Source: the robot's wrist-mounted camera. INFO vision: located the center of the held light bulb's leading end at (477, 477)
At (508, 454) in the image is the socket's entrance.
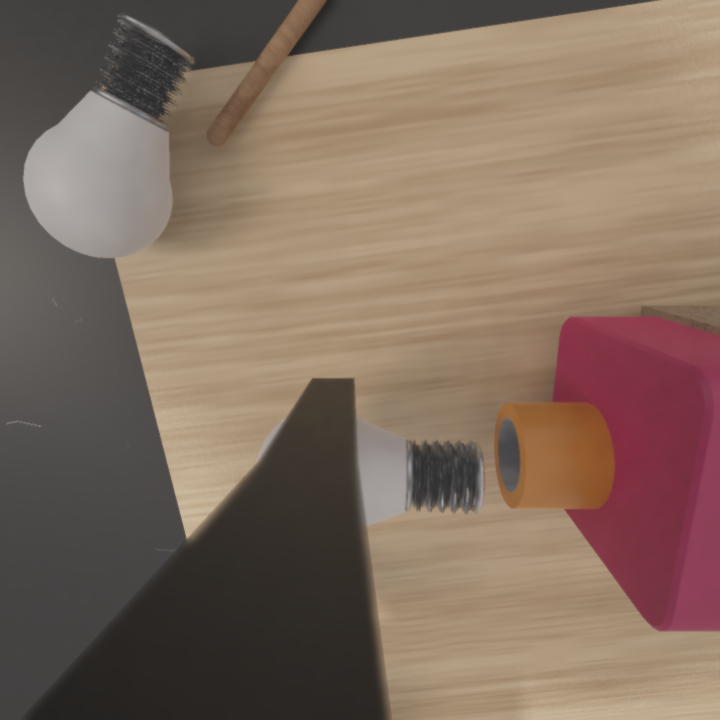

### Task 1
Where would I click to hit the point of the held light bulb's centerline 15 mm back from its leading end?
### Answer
(412, 475)
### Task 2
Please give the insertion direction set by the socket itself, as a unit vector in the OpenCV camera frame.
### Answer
[1.00, 0.00, 0.00]
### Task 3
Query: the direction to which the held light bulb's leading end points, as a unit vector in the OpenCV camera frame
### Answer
[1.00, 0.02, -0.03]
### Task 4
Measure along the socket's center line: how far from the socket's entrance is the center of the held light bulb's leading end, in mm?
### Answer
9.2 mm
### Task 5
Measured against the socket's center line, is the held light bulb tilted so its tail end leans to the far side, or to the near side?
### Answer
Far side
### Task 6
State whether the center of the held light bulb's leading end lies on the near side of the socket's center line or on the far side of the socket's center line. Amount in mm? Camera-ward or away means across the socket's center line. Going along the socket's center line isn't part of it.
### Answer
5.7 mm to the near side
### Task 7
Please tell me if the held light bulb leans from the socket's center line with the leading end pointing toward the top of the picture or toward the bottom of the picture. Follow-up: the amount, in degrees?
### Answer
2° down
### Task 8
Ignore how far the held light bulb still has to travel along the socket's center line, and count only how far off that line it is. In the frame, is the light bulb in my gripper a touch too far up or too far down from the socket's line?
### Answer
down
